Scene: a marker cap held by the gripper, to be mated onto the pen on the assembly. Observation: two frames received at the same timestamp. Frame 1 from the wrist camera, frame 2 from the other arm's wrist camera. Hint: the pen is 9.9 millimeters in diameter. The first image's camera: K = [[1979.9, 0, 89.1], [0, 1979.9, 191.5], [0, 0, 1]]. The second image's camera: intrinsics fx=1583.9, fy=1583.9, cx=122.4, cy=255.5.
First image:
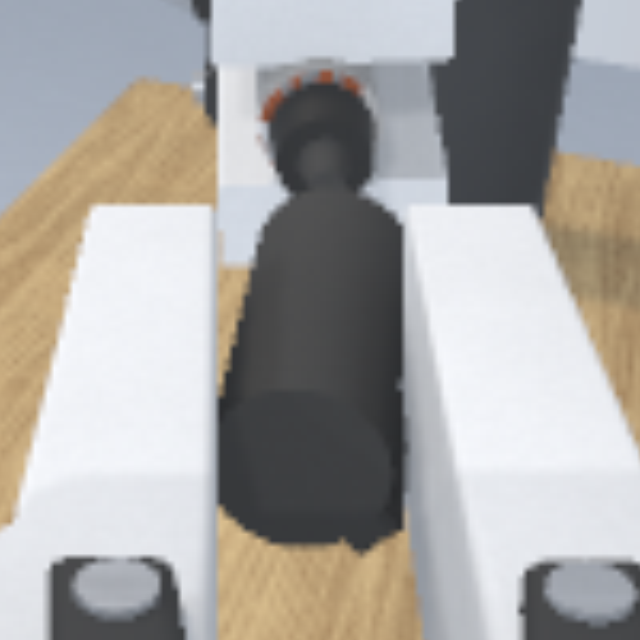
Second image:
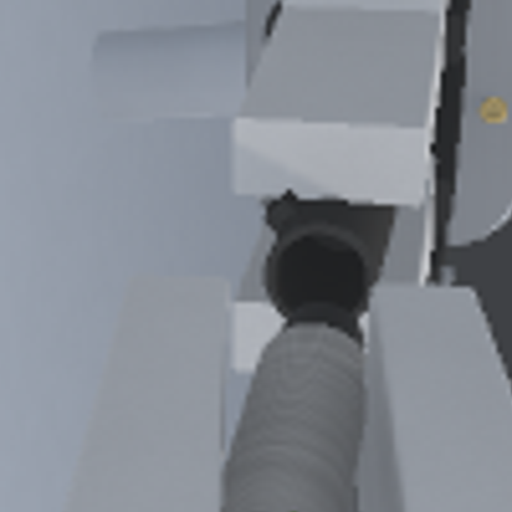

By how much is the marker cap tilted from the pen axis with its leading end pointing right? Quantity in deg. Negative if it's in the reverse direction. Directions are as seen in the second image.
-2
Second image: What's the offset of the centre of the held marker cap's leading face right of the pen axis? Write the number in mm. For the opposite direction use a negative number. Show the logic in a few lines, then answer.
Leading end at (319, 278), pen at (327, 319)
Gap along the axis ≈ 9.8 mm
Pushed straight on, it lands at (309, 317)
Its miss has a component of 18.0 px left
Scale that way ≈ 9.3 px/mm
Offset = 18.0 / 9.3 = 1.9 mm
Final answer: -1.9
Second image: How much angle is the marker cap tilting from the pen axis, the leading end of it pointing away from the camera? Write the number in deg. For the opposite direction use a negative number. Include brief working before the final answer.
Leading end at (319, 278)
30 mm back along its center line: (346, 208)
If it were straight, that would be at (345, 181)
The difference has a component of 25.8 px away from the camera
At about 7.04 px/mm, that's 25.8 / 7.04 = 3.7 mm
Its back end leans asin(3.7 / 30) = 7° that way, so its leading end points toward the camera
Final answer: -7
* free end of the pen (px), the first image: (327, 185)
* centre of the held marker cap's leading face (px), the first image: (334, 256)
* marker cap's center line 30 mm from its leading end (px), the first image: (301, 446)
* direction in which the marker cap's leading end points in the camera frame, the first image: [0.19, -0.42, 0.89]
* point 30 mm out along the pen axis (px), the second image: (353, 212)
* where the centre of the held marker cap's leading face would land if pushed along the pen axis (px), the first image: (328, 205)
